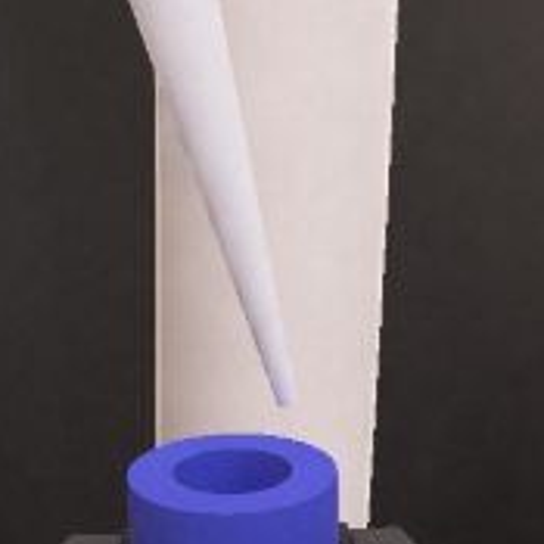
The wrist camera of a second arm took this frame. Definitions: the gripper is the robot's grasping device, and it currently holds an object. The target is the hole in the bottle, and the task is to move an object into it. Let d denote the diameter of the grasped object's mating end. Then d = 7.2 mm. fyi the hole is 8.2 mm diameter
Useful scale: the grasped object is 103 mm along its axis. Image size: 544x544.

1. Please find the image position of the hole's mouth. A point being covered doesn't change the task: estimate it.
(232, 470)
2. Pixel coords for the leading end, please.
(287, 403)
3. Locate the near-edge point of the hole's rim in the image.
(231, 494)
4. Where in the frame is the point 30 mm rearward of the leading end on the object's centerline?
(175, 2)
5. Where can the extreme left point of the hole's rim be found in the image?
(172, 472)
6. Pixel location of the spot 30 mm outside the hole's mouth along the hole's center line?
(217, 31)
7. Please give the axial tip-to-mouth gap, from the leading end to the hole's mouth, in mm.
2.5 mm
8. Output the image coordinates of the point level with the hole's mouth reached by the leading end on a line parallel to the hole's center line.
(288, 436)
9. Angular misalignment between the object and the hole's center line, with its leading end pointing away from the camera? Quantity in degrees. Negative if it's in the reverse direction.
-1
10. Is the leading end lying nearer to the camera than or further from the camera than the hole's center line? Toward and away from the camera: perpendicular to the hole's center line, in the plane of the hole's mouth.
Further
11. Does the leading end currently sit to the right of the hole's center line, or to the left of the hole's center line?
Right
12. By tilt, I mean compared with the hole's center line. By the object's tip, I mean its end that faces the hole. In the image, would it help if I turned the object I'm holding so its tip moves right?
No
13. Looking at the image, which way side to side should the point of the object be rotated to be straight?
Left
